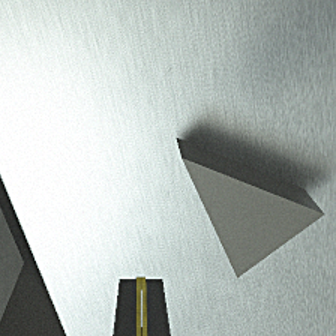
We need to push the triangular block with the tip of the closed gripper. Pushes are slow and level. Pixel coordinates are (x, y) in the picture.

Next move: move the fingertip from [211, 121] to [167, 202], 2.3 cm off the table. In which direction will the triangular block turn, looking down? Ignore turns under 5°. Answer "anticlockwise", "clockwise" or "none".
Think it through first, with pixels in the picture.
In the picture, it goes mostly down.
The center of mass is at [242, 205]. Projected to the push's height, it's at [244, 211].
The push's line passes left of the center of mass.
Pushing down, left of the center of mass, turns it counterclockwise.
Answer: anticlockwise
